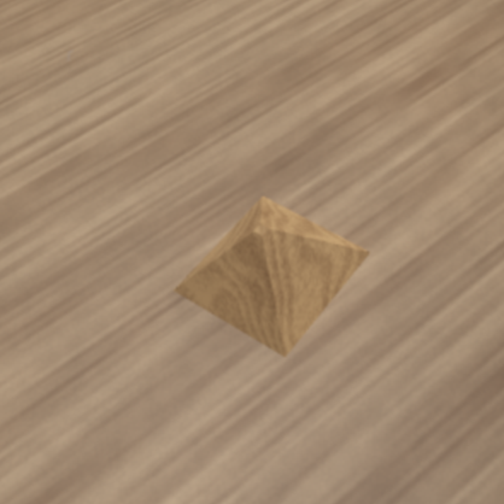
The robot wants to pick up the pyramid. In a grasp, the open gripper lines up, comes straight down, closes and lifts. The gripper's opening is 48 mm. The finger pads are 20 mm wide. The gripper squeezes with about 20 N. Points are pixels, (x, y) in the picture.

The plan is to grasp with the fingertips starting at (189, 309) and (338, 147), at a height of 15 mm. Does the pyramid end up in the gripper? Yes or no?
No
